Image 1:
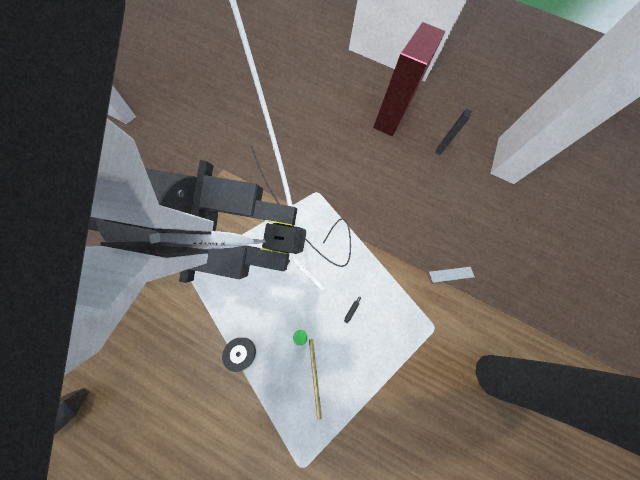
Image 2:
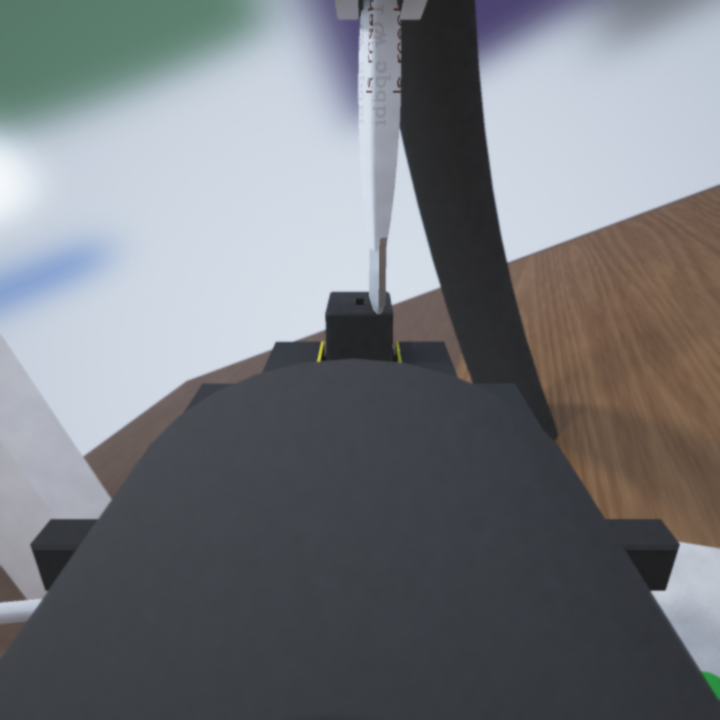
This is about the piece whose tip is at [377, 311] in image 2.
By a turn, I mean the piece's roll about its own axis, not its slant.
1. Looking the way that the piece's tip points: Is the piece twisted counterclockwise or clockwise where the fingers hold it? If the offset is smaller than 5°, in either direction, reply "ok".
counterclockwise
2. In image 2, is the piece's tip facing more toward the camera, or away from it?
away
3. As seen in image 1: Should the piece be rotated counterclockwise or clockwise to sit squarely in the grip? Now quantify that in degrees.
21° clockwise
